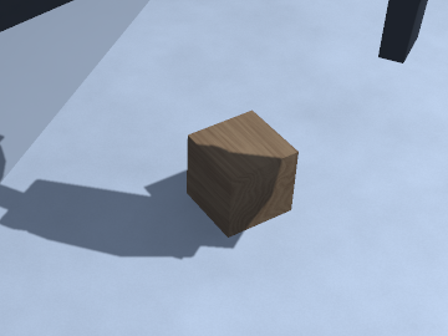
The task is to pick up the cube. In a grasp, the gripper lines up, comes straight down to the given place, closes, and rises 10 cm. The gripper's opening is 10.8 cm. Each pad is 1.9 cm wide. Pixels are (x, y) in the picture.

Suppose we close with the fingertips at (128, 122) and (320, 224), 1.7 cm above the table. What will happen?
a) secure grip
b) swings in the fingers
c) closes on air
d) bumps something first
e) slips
a
